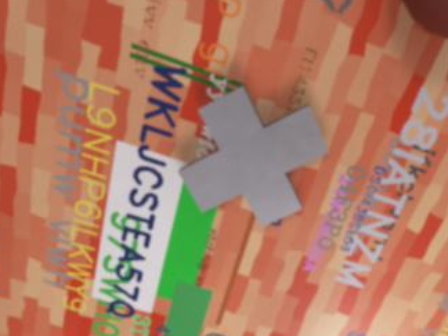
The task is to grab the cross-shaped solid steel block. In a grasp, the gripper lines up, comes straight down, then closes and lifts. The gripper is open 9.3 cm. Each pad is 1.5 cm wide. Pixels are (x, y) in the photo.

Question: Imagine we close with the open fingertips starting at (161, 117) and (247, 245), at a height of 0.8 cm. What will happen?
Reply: It's held firmly, and lifts cleanly.
